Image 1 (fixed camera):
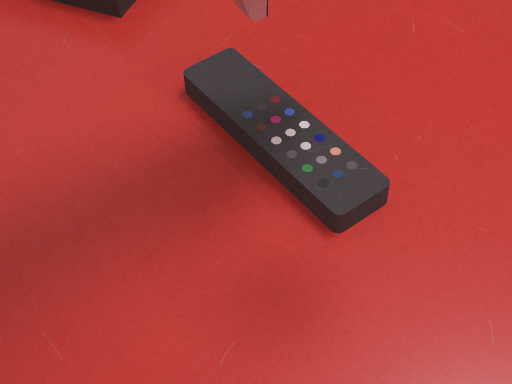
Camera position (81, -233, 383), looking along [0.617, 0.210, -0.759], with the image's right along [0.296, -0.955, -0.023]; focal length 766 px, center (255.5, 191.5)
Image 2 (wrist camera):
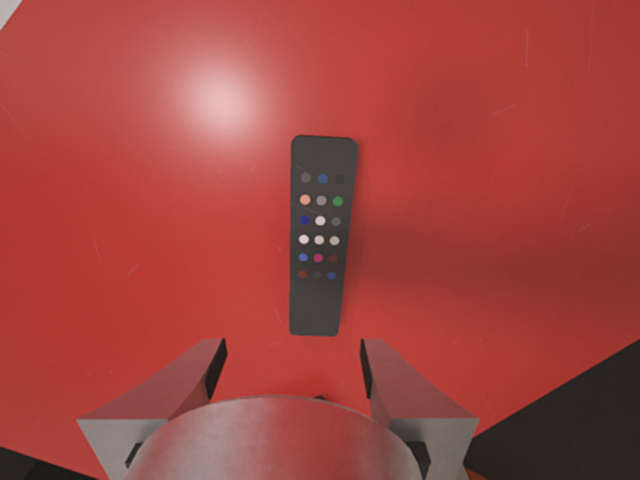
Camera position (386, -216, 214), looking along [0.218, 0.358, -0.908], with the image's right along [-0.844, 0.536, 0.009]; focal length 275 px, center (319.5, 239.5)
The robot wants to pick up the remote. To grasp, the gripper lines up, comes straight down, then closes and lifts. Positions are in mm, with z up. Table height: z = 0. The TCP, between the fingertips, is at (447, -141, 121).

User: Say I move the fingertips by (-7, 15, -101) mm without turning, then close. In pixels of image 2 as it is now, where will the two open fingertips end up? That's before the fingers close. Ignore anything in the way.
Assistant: (283, 256) and (358, 257)

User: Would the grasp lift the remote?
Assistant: No.

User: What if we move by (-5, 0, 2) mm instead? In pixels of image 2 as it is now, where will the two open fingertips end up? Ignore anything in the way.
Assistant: (234, 344) and (370, 344)

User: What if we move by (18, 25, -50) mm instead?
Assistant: (253, 322) and (344, 323)
